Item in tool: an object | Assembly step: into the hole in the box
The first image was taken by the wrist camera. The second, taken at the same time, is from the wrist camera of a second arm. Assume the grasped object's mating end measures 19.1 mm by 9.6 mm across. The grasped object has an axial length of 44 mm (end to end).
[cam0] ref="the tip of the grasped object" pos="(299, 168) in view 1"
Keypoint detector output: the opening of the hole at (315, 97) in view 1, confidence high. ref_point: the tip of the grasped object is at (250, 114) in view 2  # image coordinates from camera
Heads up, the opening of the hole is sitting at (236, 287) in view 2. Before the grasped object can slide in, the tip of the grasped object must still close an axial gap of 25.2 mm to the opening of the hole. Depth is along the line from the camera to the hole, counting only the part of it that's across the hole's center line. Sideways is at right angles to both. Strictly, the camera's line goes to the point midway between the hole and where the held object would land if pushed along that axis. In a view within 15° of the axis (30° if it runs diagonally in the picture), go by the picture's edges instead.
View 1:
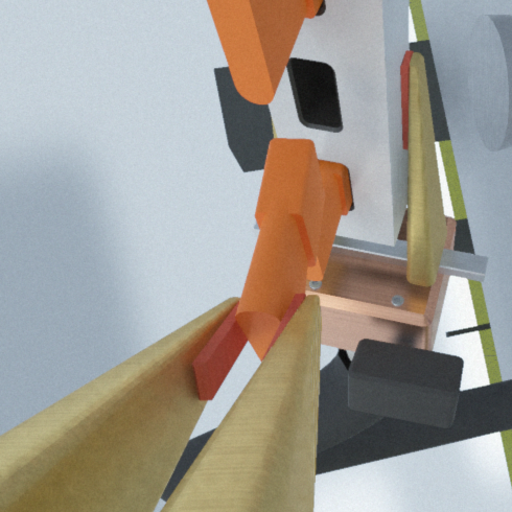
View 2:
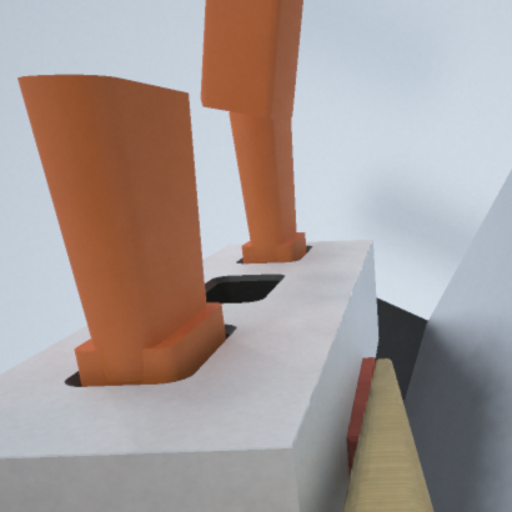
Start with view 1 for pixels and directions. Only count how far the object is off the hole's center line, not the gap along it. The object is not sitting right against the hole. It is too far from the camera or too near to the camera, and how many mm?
Too near to the camera, by 4.0 mm.

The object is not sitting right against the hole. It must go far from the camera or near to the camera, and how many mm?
Far from the camera, by 4.0 mm.

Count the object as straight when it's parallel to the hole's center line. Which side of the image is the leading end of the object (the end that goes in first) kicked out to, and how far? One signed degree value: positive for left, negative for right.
10°

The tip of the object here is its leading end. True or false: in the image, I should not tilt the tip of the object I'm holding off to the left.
True
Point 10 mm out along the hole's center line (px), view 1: (303, 125)
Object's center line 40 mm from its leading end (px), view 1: (272, 324)
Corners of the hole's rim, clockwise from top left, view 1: (288, 59), (331, 66), (340, 131), (302, 124)
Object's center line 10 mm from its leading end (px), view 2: (255, 40)
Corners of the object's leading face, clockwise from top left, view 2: (200, 106), (234, 111), (291, 121), (268, 118)
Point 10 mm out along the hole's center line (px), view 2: (228, 222)
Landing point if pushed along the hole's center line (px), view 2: (268, 284)
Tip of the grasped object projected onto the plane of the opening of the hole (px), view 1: (332, 93)

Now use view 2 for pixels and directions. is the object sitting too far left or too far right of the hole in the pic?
too far right

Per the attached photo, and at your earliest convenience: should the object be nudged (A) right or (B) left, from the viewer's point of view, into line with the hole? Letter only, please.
B
